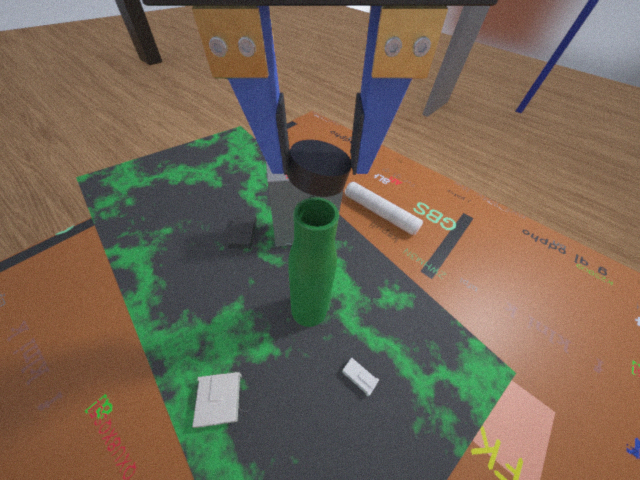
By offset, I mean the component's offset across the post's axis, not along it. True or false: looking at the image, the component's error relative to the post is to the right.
False
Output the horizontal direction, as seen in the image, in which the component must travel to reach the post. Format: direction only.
right
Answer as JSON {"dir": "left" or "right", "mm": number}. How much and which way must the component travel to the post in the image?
{"dir": "right", "mm": 1.3}
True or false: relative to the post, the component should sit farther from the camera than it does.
False
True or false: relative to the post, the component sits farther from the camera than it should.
True
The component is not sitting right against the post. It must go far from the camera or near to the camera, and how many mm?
Near to the camera, by 8.7 mm.
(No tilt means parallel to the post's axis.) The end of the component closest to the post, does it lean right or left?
It leans left.
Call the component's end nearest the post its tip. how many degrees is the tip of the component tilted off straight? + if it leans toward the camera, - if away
+4.4°
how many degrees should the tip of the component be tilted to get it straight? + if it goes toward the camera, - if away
-4.4°
